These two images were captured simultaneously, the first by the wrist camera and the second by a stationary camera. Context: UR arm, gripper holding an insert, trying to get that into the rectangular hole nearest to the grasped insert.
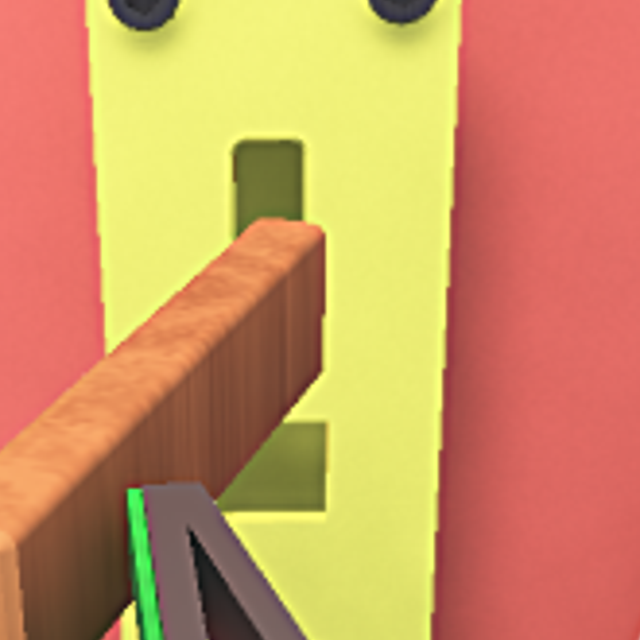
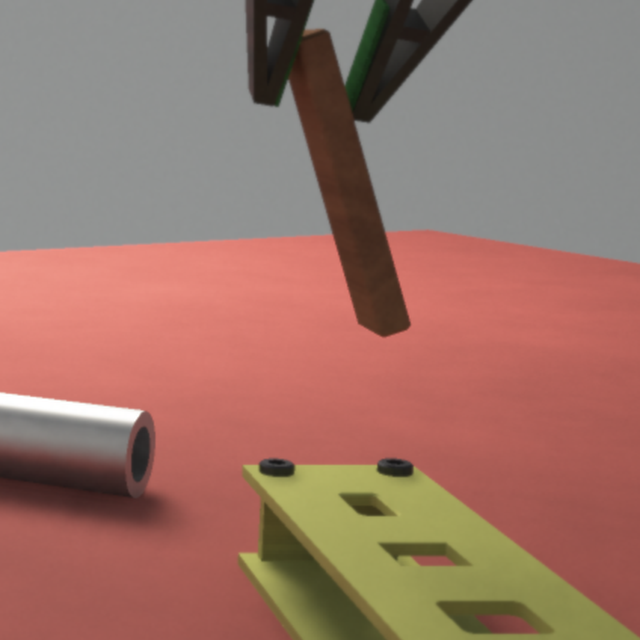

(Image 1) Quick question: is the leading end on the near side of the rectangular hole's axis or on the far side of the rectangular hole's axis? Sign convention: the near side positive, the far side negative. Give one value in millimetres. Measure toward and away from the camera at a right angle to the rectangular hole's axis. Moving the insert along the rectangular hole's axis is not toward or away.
3.2
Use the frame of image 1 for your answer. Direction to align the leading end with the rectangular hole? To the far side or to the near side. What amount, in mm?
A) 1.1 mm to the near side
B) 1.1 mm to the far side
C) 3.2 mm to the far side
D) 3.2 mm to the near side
C
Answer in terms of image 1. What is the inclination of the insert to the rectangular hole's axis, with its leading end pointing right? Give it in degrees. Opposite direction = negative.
19.0
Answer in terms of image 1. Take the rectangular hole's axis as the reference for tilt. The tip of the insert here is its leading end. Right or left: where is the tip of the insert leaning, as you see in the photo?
right
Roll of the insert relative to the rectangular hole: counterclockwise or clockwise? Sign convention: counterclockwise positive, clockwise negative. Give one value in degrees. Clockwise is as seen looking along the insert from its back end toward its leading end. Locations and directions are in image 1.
0.0
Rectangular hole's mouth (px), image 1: (269, 212)
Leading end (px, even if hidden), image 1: (291, 296)
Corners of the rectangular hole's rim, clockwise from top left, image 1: (232, 142), (305, 141), (304, 279), (235, 280)
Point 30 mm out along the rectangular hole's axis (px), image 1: (267, 320)
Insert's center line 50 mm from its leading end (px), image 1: (19, 580)
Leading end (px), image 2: (385, 327)
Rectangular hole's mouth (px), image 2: (368, 504)
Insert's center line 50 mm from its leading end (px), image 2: (311, 67)
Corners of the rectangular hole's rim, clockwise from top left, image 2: (338, 493), (375, 493), (400, 515), (362, 515)
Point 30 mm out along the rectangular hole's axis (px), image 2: (379, 346)
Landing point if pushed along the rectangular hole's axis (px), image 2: (373, 499)
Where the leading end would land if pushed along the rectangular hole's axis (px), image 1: (289, 180)
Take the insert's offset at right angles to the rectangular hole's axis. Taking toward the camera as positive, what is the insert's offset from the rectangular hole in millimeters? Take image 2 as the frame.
-3.6 mm
